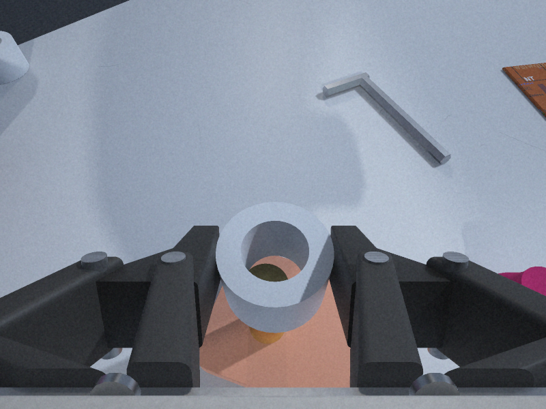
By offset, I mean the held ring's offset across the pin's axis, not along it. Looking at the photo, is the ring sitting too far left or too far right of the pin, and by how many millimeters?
Too far right, 3 mm

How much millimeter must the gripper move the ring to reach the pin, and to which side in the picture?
3 mm to the left

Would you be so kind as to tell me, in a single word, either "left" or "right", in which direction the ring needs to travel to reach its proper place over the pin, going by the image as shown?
left
